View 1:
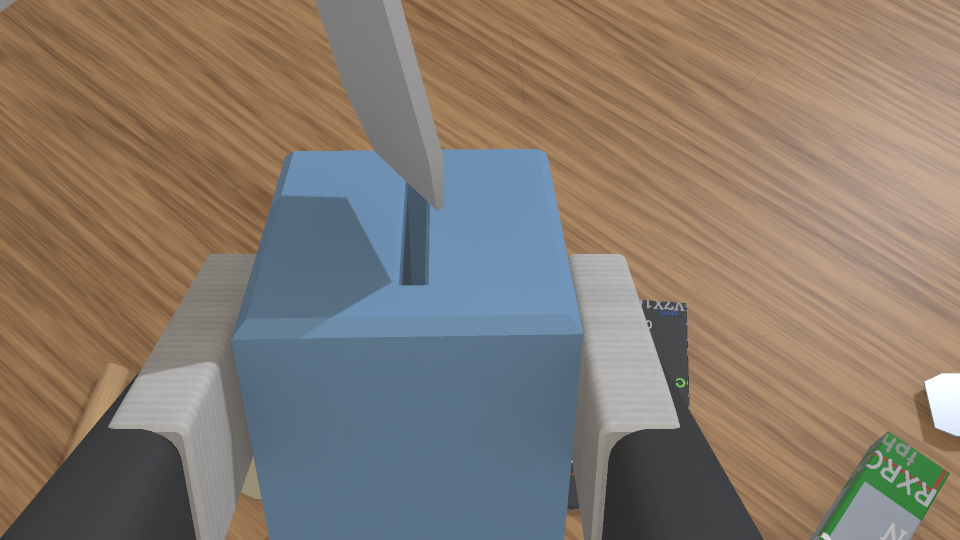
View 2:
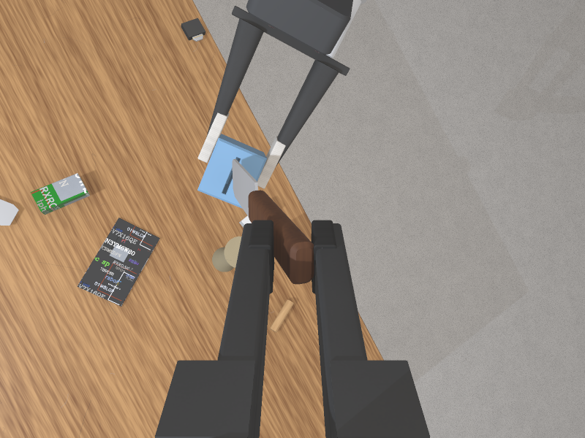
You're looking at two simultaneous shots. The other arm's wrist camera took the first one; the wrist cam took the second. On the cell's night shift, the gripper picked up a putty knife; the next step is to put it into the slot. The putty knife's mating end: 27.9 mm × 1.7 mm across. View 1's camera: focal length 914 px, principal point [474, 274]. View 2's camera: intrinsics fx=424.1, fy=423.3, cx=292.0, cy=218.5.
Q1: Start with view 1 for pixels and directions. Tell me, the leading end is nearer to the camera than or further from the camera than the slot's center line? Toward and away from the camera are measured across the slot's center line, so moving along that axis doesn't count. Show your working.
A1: Leading end at [406, 177], slot at [414, 217]
Gap along the axis ≈ 7.0 mm
Pushed straight in, it lands at [408, 225]
Its miss has a component of 8.2 px nearer to the camera
Scale that way ≈ 4.11 px/mm
Offset = 8.2 / 4.11 = 2.0 mm
=> nearer

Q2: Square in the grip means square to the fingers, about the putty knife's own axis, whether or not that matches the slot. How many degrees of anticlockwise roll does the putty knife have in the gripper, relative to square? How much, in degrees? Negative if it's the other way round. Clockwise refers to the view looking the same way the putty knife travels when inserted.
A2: -1

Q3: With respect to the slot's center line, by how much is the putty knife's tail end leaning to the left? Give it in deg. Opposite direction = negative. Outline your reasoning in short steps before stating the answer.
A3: Leading end at [406, 177]
10 mm back along its center line: [383, 103]
If it were straight, that would be at [403, 101]
The difference has a component of 19.2 px to the left
At about 8.6 px/mm, that's 19.2 / 8.6 = 2.2 mm
Its tail end leans asin(2.2 / 10) = 13° that way, so its leading end points to the right
=> 13

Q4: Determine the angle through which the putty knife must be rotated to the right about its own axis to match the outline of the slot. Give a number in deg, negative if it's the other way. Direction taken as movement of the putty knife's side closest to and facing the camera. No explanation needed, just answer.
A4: -25
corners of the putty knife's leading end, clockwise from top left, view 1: [374, 151], [380, 148], [443, 207], [436, 210]
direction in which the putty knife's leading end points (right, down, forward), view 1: [0.22, 0.80, 0.56]
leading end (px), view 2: [233, 175]
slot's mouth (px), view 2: [231, 176]
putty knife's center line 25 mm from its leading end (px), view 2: [240, 184]
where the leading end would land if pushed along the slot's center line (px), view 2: [233, 173]
